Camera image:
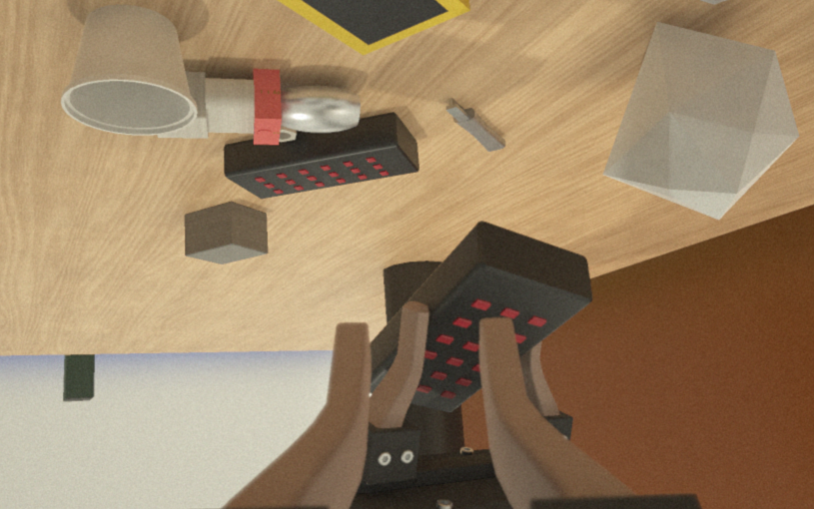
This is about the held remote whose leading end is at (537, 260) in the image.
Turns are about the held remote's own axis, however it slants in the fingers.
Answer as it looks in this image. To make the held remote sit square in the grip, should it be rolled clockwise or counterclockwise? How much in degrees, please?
16° counterclockwise

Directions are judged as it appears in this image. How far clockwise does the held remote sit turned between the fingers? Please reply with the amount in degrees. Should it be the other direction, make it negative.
+16

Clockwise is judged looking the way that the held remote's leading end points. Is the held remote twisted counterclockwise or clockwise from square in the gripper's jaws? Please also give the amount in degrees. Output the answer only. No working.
16° counterclockwise

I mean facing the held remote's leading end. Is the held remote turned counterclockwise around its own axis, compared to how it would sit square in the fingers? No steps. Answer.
No

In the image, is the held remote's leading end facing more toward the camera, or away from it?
Toward
